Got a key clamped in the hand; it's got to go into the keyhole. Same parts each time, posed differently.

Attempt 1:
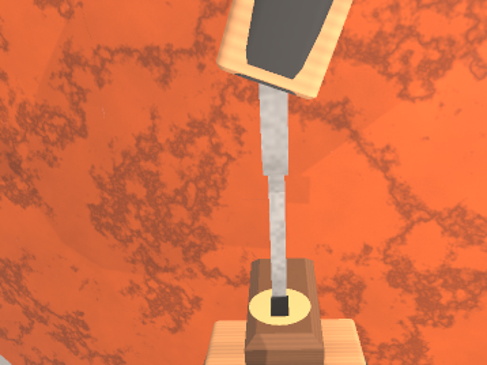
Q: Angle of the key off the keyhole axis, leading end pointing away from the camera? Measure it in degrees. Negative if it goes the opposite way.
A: 0
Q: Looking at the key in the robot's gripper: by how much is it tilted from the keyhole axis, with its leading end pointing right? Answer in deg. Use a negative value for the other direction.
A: 0
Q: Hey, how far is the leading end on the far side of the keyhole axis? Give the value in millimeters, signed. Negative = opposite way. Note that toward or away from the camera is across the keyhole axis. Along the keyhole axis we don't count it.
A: 0.0
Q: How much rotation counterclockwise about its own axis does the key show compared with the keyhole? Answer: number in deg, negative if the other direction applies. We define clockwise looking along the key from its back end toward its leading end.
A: 0

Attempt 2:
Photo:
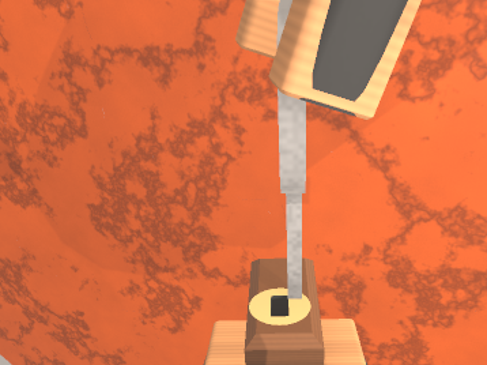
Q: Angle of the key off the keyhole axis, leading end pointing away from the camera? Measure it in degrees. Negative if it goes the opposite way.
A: 4
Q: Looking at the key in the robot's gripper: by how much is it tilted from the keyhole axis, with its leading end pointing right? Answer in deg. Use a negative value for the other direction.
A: 0
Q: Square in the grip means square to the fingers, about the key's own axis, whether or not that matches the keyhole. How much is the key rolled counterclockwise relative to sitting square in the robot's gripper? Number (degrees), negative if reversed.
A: -13
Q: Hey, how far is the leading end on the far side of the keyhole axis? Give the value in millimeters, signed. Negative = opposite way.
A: 3.0
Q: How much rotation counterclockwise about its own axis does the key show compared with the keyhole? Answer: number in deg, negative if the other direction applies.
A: -2

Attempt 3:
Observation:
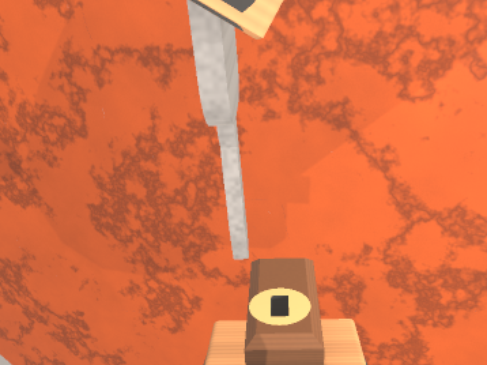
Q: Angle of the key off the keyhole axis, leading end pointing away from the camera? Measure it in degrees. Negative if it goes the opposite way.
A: 1
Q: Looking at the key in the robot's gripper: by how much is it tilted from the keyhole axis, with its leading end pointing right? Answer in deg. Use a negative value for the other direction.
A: 2
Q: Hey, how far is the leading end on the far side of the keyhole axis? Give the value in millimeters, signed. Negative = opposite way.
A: 0.4
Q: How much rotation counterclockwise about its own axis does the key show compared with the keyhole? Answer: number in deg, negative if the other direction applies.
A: 1

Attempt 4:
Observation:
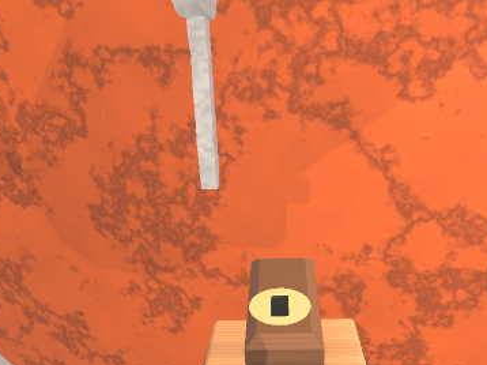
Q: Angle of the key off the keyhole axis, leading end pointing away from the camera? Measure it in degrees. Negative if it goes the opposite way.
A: -9
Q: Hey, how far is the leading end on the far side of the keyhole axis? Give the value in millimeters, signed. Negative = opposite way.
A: 1.4
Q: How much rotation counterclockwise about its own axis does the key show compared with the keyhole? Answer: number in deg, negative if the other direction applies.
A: 0

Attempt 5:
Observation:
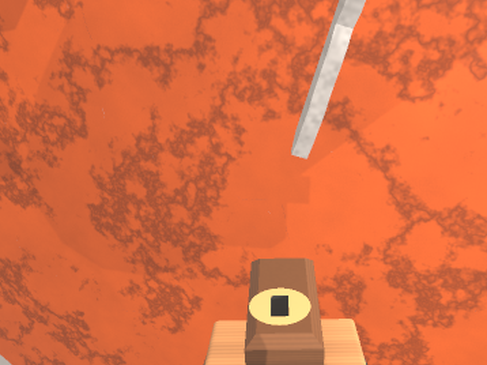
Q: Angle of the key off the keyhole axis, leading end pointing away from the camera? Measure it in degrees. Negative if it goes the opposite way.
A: 2
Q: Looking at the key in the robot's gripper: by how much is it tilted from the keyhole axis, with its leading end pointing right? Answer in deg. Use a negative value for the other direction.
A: -18
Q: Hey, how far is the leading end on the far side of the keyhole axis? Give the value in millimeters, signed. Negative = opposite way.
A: 2.6
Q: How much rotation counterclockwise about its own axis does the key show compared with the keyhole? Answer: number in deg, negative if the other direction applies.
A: 2

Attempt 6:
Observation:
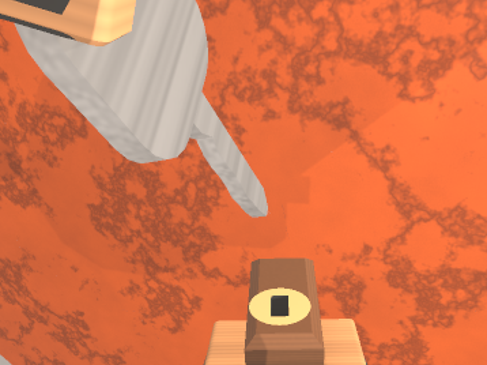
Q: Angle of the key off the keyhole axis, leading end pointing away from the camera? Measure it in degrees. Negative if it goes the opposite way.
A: 29
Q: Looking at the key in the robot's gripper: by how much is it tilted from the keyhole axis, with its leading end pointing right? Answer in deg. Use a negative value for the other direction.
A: 20
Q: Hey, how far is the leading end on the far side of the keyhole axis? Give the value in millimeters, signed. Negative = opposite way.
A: 1.2
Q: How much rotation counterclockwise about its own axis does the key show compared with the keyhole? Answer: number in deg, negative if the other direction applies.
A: -13

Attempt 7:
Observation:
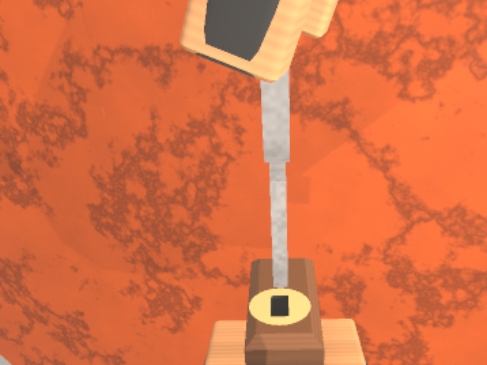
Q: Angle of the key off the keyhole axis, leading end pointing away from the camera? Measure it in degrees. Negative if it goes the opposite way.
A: 0
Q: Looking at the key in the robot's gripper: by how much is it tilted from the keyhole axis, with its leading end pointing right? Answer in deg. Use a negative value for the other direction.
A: 0
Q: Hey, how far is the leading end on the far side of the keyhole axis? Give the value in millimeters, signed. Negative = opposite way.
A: 0.1
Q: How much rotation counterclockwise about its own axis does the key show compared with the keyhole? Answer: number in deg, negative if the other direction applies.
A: 0

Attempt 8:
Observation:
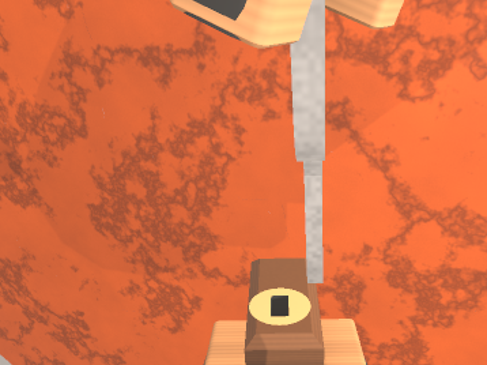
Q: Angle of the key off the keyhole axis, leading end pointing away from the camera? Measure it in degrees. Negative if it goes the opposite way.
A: 6
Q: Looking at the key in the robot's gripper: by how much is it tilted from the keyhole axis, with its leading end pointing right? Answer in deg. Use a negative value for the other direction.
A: 2
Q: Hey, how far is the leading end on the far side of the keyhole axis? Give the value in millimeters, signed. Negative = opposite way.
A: -4.1
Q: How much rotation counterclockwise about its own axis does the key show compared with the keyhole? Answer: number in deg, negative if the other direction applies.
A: -5
